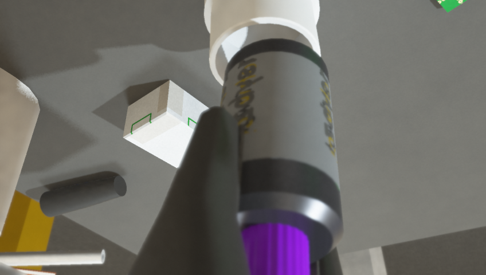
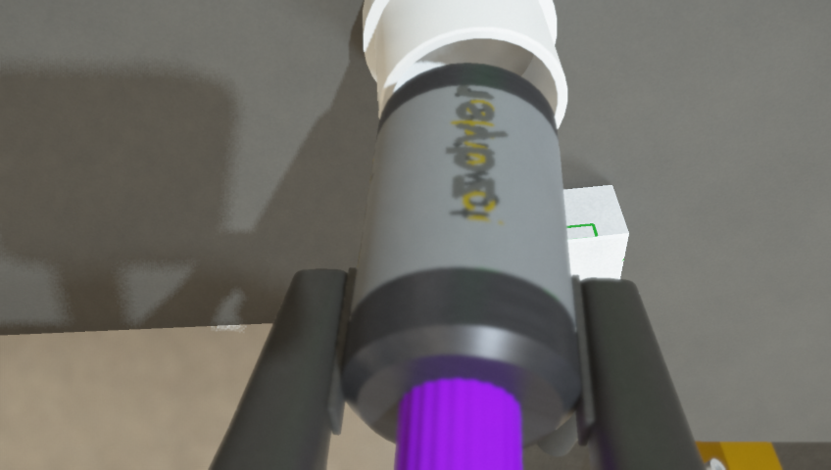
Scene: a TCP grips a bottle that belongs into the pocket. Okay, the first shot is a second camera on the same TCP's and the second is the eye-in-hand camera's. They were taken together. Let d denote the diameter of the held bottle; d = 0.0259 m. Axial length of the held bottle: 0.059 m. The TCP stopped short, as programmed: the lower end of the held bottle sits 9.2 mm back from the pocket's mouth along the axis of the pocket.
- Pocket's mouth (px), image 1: (264, 62)
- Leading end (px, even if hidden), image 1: (276, 76)
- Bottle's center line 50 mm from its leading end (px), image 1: (272, 258)
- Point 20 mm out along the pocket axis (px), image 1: (268, 120)
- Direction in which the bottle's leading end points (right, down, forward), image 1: [0.06, -0.74, 0.67]
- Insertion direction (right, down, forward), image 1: [-0.02, -0.81, 0.59]
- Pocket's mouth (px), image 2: (473, 111)
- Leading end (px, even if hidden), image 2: (467, 128)
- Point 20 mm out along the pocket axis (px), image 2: (490, 199)
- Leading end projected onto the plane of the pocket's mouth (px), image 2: (460, 89)
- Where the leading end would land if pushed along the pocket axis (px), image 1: (273, 50)
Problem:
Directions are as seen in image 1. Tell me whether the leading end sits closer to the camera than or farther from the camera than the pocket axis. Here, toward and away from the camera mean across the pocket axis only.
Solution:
Closer
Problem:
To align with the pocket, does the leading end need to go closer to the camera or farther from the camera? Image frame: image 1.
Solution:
Farther
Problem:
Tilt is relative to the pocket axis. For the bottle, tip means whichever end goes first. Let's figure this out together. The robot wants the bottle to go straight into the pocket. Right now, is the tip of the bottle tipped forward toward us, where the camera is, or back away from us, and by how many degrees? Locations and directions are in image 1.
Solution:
Back away from us, 6 degrees.
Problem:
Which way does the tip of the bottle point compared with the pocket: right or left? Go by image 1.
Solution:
Right
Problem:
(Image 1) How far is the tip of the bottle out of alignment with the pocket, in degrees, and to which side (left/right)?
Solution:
4 degrees, right
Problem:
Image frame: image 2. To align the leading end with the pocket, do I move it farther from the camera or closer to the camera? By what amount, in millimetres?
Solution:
Farther, 5 mm
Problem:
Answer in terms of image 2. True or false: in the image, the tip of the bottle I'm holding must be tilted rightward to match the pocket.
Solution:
False
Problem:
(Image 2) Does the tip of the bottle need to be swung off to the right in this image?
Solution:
No.
